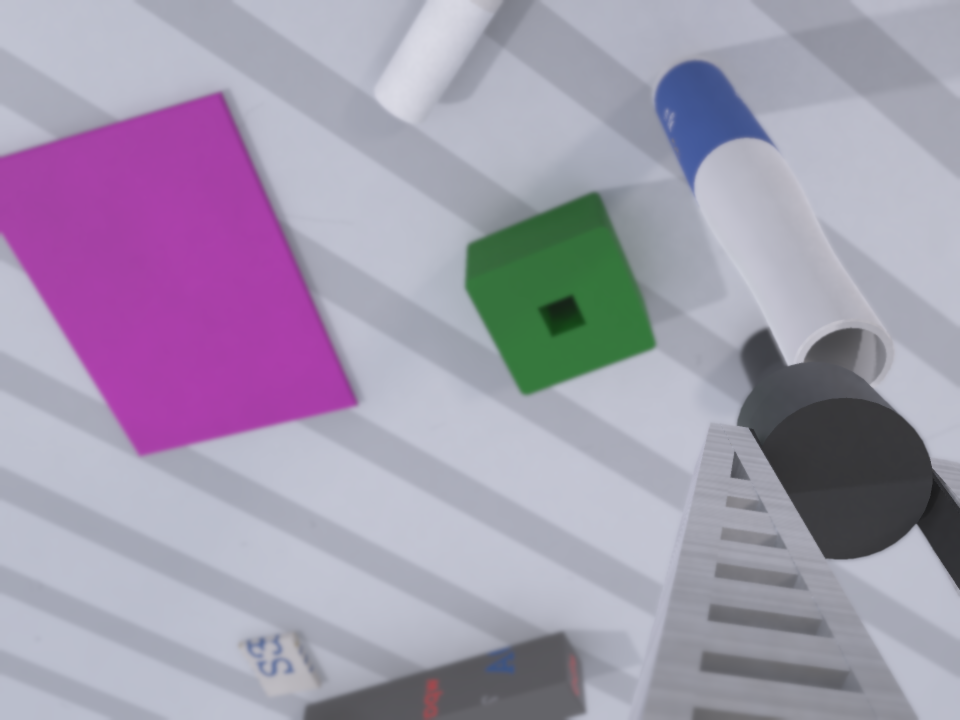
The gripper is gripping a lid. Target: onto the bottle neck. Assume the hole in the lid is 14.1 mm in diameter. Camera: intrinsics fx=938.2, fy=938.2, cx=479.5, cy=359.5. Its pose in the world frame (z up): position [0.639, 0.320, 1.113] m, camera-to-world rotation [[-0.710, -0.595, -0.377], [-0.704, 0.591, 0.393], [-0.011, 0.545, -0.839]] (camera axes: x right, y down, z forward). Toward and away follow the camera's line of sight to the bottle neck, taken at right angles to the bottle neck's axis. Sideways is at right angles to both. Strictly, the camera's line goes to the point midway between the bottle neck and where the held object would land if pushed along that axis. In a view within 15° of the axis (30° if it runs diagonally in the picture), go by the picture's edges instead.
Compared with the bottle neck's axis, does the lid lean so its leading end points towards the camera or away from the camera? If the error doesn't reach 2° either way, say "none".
away

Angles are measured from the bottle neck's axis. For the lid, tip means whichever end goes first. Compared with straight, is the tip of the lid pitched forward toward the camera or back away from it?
The tip is pitched back away from the camera.

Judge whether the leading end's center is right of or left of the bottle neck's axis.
left

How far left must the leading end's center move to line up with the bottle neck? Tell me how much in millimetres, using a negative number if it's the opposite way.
-7.5

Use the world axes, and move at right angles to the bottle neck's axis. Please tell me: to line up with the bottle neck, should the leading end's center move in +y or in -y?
-y

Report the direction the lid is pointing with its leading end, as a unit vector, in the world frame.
[-0.34, 0.15, -0.93]

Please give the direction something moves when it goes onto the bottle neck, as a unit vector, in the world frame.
[0.00, 0.00, -1.00]

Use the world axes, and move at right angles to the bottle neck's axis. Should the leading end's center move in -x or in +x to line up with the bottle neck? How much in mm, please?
5.4 mm -x
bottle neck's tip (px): (844, 362)
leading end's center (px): (810, 432)
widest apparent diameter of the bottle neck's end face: 106 px
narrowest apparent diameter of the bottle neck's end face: 79 px
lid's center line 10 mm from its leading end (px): (827, 458)
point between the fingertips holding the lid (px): (826, 462)
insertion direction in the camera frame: [0.01, -0.54, 0.84]
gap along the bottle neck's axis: 14.2 mm
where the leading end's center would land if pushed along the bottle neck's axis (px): (779, 367)
